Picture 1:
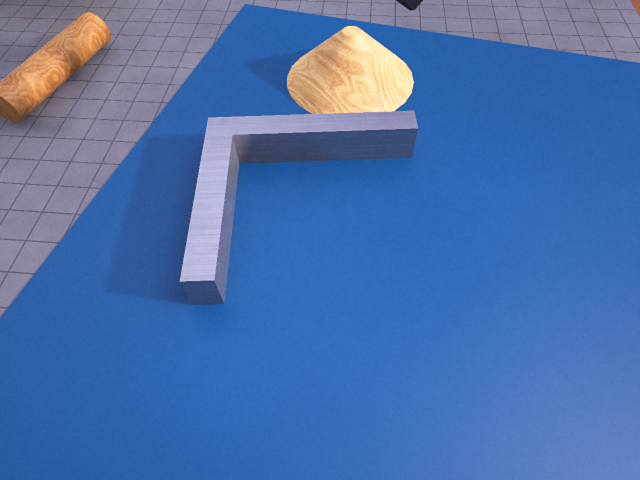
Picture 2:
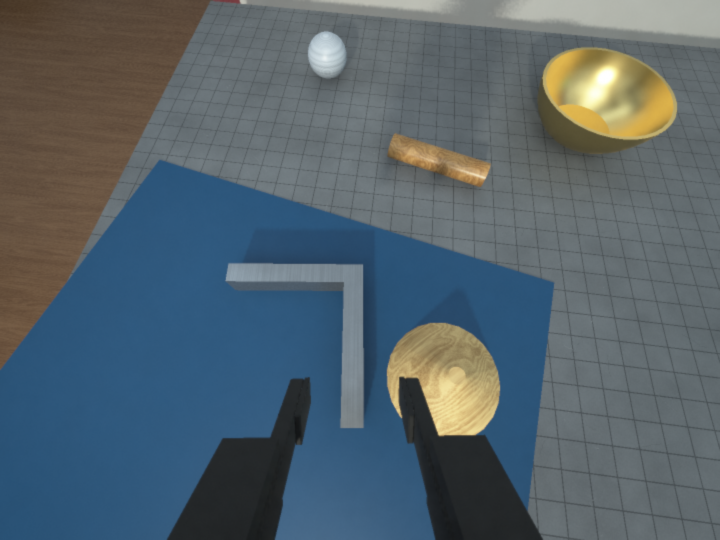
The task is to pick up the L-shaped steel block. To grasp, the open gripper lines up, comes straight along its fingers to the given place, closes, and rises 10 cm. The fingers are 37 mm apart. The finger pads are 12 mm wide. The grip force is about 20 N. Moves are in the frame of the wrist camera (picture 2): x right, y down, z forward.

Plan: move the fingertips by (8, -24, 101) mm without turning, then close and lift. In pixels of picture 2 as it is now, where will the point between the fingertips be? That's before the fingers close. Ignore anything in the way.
(367, 305)

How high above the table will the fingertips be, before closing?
10 mm

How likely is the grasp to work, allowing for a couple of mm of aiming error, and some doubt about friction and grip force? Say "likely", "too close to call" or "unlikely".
too close to call

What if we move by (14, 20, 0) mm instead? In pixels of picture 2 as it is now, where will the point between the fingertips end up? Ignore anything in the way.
(387, 436)

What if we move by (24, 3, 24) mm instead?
(404, 377)
